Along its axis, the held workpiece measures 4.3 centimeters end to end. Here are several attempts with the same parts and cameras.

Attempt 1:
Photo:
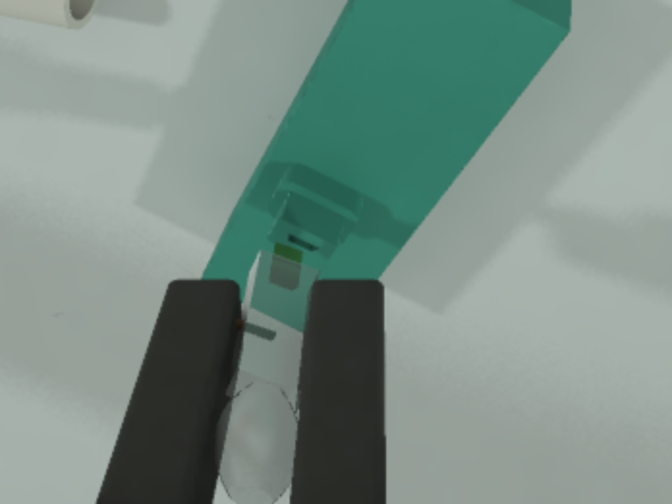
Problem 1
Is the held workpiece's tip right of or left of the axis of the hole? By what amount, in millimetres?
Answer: 1.8 mm left

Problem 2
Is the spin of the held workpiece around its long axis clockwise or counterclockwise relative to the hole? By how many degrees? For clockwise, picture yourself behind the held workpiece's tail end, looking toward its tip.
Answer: 2 degrees counterclockwise

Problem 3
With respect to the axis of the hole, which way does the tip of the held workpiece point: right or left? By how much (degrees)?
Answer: 8 degrees left

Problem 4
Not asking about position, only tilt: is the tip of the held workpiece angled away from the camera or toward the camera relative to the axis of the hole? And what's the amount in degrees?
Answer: 15 degrees away

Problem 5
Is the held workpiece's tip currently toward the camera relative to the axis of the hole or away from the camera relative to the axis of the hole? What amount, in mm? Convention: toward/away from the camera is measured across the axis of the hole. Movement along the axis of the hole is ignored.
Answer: 0.4 mm toward

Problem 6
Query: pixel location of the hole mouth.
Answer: (301, 243)

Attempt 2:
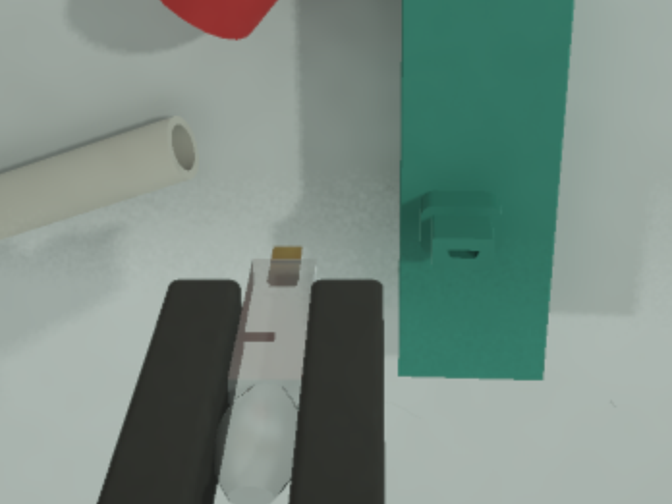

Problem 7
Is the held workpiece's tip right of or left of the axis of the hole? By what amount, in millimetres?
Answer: 30.0 mm left

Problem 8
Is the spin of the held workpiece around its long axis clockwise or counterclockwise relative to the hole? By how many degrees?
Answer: 0 degrees

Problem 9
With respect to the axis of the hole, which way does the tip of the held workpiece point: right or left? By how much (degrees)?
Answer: 2 degrees left

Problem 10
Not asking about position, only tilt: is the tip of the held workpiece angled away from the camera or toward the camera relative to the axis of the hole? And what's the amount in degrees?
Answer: 0 degrees

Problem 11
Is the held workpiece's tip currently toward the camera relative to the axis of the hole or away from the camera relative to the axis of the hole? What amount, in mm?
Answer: 5.5 mm toward

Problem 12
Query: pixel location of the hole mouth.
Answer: (463, 254)

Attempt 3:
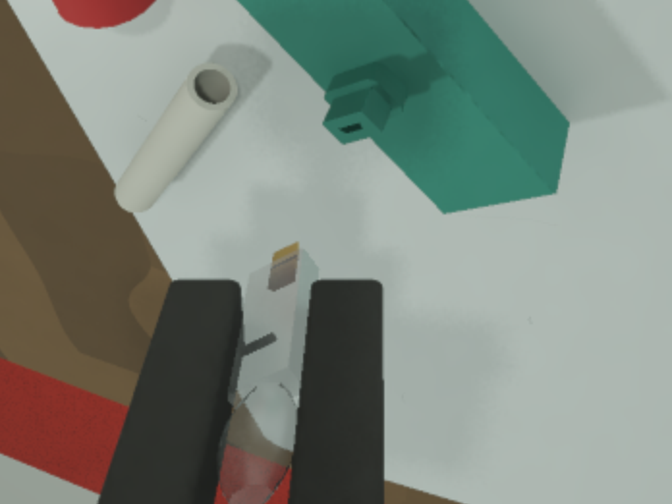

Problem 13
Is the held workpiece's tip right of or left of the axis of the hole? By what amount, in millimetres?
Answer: 1.9 mm left

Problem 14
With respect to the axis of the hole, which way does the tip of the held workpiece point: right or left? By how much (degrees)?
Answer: 11 degrees left

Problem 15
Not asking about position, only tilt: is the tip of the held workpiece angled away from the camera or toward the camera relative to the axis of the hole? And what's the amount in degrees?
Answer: 26 degrees away

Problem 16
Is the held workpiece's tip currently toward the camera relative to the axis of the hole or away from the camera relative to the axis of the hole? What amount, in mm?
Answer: 0.6 mm toward

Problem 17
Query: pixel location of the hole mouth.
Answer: (351, 128)
